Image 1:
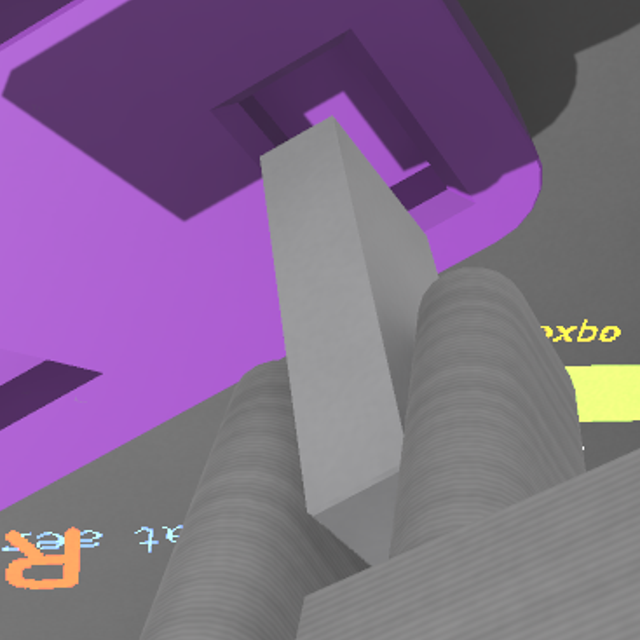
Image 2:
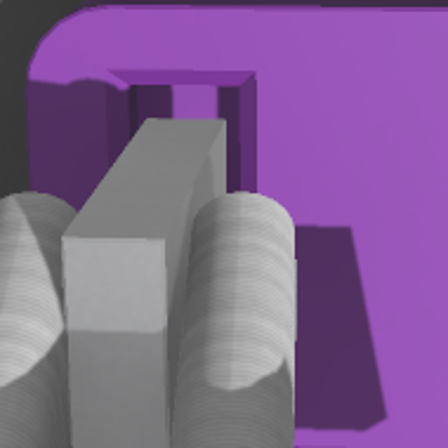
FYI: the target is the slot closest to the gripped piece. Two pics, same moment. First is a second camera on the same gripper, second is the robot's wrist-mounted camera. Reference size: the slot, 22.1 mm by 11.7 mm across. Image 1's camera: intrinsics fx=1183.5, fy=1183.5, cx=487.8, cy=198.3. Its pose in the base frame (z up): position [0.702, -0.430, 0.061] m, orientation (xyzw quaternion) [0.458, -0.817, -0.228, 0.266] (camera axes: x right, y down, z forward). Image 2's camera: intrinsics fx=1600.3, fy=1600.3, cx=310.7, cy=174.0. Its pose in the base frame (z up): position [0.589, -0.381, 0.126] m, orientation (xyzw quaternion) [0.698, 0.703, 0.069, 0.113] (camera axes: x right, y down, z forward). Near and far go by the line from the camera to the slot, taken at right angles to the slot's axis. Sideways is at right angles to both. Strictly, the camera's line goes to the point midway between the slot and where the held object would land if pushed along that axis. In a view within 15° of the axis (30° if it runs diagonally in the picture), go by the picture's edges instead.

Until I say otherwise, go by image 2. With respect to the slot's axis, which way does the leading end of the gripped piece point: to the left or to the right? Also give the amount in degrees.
0°
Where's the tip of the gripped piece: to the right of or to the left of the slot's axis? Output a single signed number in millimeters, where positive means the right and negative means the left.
1.2
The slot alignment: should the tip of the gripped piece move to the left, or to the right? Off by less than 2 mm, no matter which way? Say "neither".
neither
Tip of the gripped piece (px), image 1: (346, 196)
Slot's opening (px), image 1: (351, 159)
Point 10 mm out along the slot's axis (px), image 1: (365, 222)
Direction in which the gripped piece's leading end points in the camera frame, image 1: [-0.22, -0.62, 0.76]
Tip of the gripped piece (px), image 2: (188, 206)
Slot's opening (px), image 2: (183, 192)
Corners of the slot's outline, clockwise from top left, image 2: (124, 88), (237, 89), (239, 293), (130, 290)
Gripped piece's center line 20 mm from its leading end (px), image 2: (158, 267)
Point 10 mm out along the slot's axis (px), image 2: (168, 219)
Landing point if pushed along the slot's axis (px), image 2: (195, 192)
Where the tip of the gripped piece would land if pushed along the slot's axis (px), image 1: (340, 165)
